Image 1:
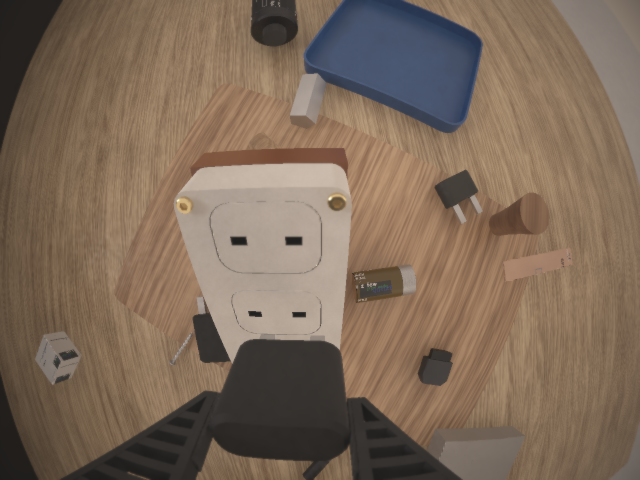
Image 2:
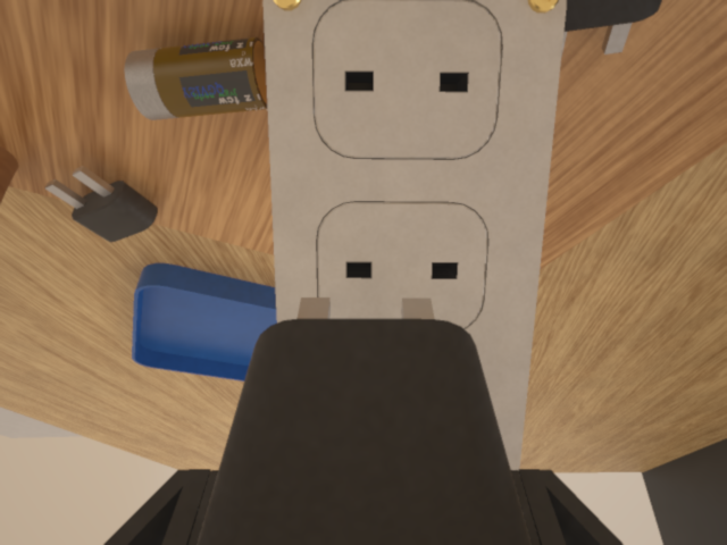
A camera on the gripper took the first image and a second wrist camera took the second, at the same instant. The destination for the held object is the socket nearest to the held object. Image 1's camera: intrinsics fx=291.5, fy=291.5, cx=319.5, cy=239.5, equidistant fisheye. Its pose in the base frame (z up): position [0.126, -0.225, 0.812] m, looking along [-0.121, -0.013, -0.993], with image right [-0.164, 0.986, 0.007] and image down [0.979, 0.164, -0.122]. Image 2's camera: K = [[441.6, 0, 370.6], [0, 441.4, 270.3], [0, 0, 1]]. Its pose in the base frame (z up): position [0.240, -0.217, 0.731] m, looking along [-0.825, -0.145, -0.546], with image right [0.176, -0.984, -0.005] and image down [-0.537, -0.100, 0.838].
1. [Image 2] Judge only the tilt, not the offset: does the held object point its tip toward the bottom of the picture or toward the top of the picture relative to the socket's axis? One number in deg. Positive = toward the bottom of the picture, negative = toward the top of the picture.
-22

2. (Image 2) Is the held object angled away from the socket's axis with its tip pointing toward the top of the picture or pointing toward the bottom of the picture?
Up

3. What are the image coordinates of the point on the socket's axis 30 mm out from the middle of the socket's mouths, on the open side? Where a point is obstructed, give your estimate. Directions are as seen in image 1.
(270,367)

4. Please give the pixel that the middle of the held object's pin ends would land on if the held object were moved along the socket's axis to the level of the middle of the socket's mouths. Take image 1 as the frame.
(294,310)

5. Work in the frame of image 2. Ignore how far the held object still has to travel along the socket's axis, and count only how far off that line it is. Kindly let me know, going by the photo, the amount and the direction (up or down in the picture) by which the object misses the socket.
Down, 3.5 mm

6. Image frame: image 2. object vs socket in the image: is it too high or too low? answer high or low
low

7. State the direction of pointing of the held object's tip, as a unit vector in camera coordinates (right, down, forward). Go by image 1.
[0.00, -0.25, 0.97]

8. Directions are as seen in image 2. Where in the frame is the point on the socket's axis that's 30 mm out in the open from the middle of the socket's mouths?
(412,307)

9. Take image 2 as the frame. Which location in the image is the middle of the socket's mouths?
(401,270)

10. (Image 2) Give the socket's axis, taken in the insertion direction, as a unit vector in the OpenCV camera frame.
[0.00, -0.23, 0.97]

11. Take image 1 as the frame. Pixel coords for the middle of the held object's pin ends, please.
(292,338)

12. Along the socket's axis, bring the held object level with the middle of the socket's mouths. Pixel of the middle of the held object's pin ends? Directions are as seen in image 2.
(366,283)

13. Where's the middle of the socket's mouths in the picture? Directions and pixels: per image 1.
(276,314)

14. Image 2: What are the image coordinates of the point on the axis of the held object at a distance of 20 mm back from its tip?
(365,372)

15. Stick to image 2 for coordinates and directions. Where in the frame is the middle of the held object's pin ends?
(366,303)

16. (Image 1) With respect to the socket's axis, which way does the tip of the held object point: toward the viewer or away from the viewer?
Away

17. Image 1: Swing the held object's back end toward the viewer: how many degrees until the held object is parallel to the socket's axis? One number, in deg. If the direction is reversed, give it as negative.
-21
